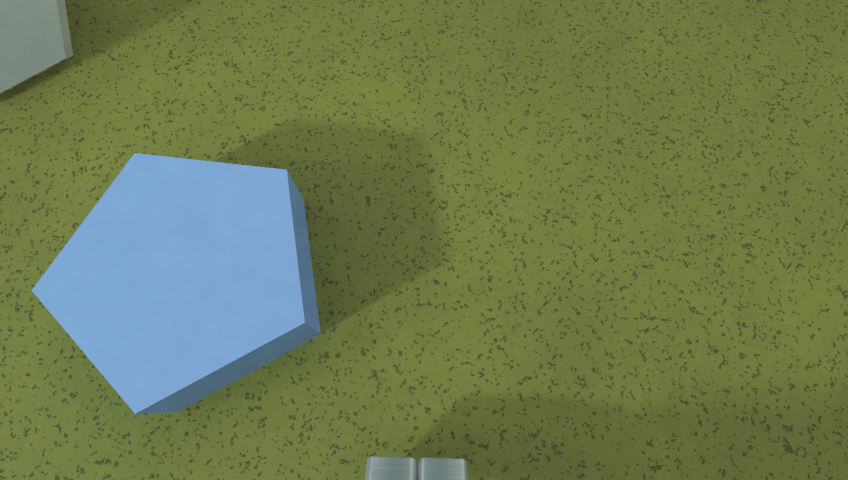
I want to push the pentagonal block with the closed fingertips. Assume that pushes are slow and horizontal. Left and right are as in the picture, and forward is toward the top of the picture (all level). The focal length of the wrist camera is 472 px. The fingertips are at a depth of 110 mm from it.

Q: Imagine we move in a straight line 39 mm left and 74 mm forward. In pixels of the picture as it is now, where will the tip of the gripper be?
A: (280, 180)

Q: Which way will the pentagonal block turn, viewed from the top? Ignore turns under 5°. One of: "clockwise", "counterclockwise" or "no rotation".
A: counterclockwise
